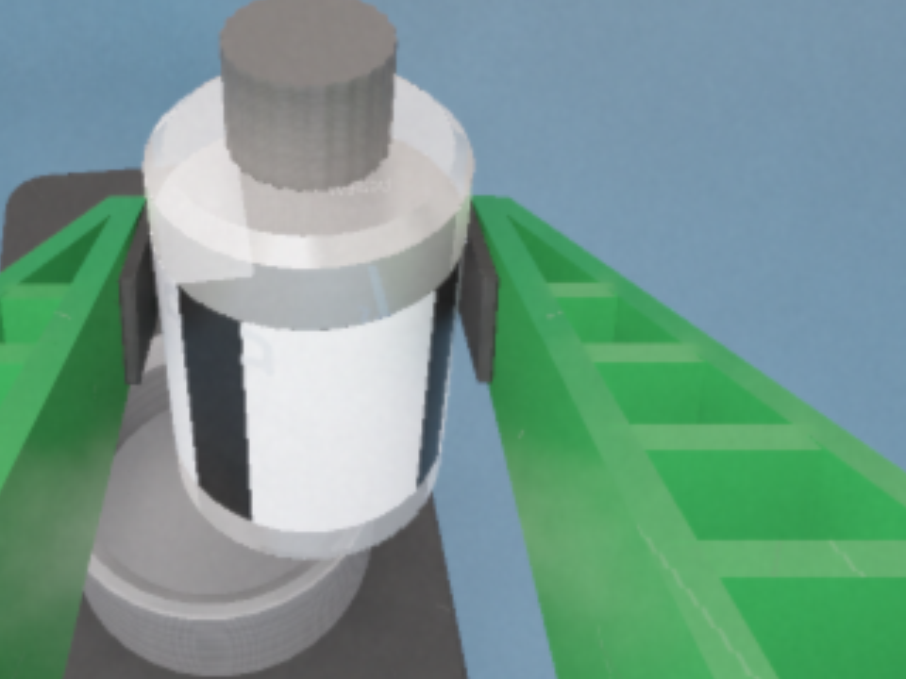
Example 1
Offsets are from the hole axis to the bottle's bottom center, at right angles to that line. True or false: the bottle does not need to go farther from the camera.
False
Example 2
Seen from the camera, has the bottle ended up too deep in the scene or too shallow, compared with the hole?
Too shallow
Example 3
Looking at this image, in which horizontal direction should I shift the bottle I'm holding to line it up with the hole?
To the left.
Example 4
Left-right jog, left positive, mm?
12.0 mm
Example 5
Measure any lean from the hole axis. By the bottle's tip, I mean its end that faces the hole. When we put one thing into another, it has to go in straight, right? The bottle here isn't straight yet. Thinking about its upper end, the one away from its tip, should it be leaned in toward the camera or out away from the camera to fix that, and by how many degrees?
In toward the camera, 8 degrees.
